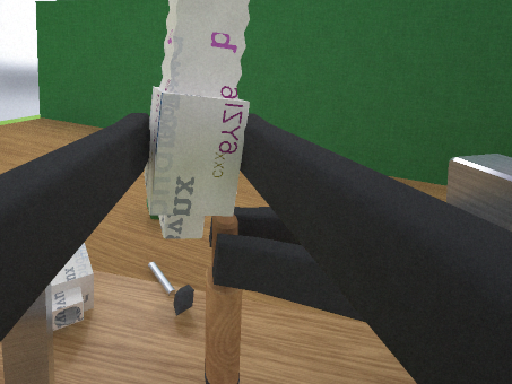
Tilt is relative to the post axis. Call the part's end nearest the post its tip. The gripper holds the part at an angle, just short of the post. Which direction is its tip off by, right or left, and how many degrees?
Left, 7 degrees
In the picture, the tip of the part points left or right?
left
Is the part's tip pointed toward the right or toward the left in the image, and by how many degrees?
Toward the left, 7°
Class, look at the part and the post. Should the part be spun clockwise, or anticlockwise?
clockwise
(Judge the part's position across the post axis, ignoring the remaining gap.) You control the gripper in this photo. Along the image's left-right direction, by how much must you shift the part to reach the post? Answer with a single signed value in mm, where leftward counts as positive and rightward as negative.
-20 mm
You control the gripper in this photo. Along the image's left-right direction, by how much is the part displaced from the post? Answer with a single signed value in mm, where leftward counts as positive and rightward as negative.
+20 mm
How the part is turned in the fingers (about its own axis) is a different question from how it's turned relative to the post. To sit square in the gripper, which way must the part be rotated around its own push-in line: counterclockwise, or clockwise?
It must be rotated clockwise, by 12 degrees.
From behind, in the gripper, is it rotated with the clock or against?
against
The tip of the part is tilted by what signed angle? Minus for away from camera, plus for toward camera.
+3°
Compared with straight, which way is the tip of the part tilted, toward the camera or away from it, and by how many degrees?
Toward the camera, 3°
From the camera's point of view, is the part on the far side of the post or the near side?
The near side
